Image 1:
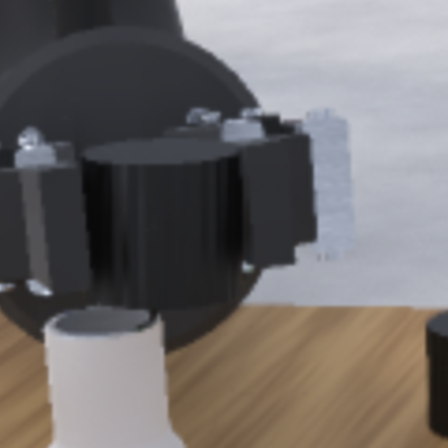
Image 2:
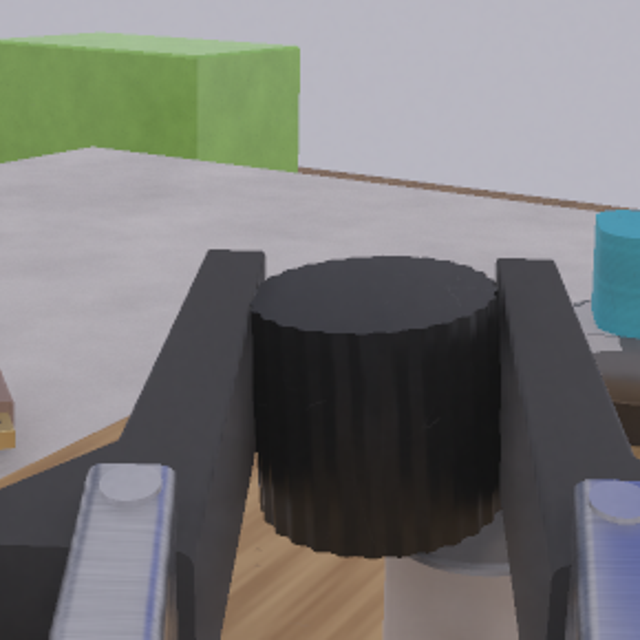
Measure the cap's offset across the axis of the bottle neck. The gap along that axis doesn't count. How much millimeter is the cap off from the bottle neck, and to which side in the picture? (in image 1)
10.1 mm to the right
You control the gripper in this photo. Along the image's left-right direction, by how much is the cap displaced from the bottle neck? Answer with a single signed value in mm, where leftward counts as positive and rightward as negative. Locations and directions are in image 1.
-10.1 mm
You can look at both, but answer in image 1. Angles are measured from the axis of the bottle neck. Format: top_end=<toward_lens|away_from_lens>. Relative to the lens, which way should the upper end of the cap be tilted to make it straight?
top_end=toward_lens
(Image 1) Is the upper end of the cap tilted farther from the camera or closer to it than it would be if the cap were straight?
farther
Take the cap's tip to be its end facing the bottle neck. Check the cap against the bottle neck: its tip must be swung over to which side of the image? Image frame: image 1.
Right
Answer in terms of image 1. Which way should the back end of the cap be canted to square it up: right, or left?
It should be canted left.
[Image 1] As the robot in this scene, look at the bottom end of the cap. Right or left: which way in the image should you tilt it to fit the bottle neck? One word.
right
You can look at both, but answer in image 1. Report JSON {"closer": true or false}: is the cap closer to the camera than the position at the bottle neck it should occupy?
{"closer": false}
